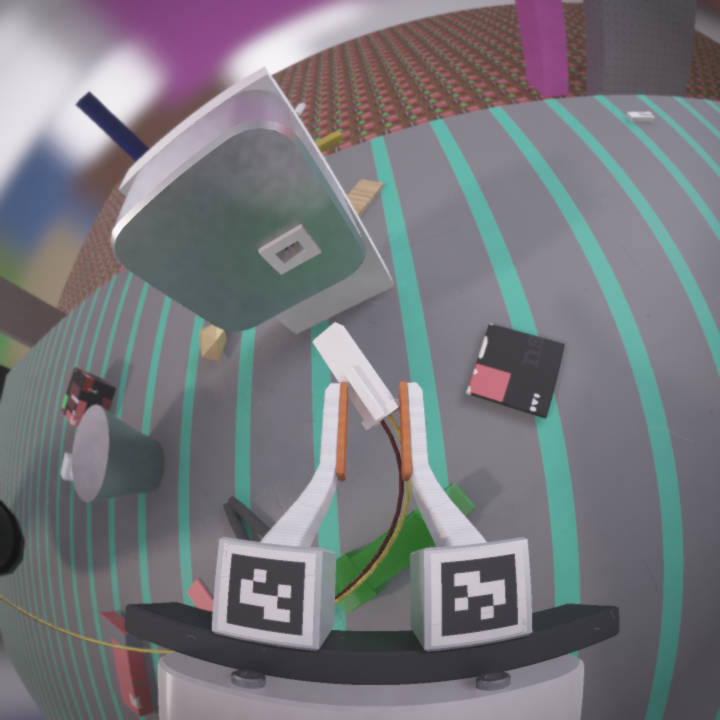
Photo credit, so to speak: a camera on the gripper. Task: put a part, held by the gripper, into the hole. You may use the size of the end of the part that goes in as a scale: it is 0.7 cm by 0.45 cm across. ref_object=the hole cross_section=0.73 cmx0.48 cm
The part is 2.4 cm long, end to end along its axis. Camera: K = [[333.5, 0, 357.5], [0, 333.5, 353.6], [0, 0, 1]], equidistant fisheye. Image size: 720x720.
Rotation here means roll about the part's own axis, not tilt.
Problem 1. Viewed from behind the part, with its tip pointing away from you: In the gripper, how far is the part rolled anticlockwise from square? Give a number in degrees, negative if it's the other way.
22

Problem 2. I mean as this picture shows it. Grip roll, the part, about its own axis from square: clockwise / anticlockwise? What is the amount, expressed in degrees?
anticlockwise, 22°
